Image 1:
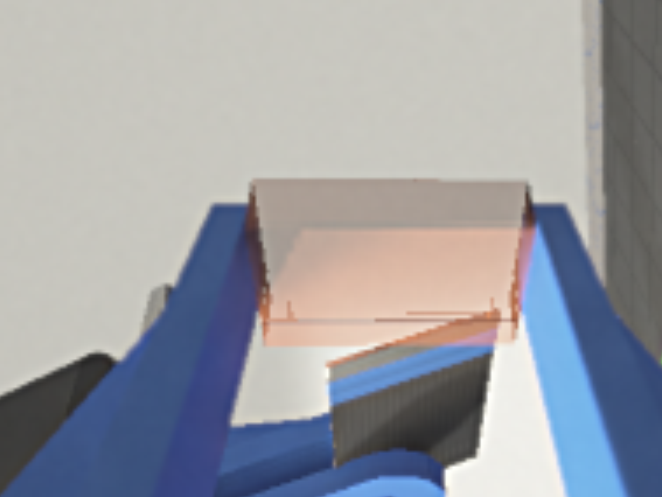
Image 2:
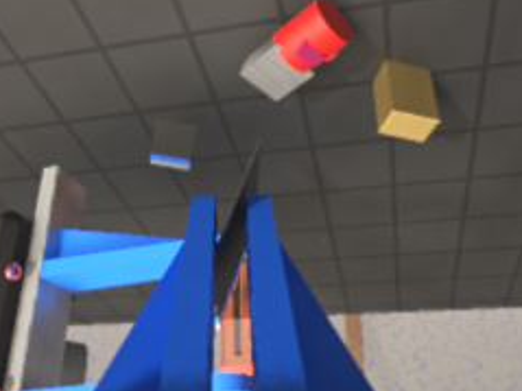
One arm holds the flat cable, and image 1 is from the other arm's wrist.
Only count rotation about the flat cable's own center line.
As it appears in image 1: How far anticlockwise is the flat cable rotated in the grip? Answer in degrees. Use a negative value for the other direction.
20.4
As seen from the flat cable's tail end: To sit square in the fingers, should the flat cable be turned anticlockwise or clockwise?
Anticlockwise
